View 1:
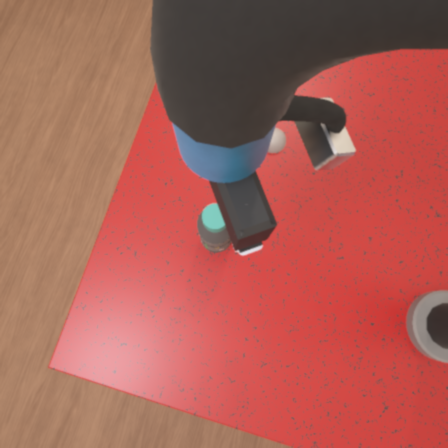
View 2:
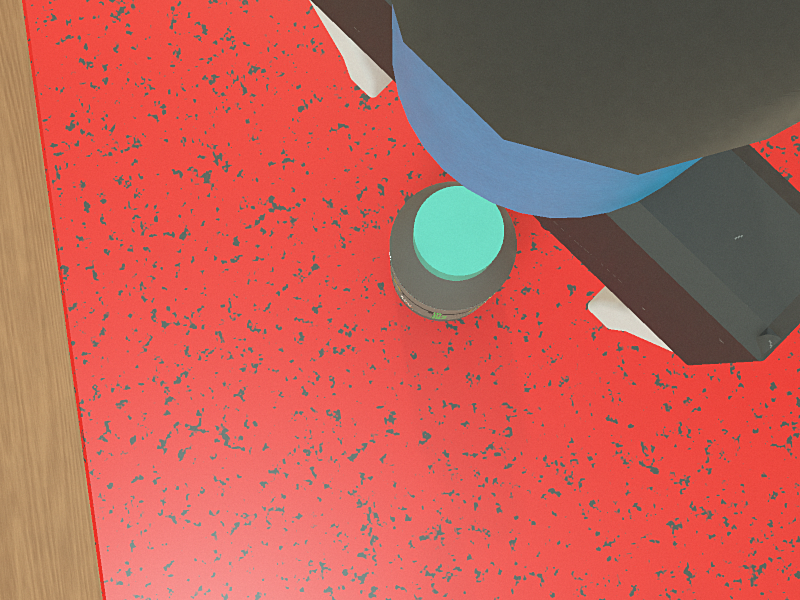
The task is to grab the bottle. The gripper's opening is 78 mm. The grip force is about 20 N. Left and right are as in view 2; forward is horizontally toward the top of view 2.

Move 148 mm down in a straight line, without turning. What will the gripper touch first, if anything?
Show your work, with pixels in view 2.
Path of the gripper's tip: (493, 187) to (462, 249)
Height above the table: 182 mm to 34 mm
After 123 mm, the body of the gripper hits the bottle at (500, 249).
Answer: The bottle
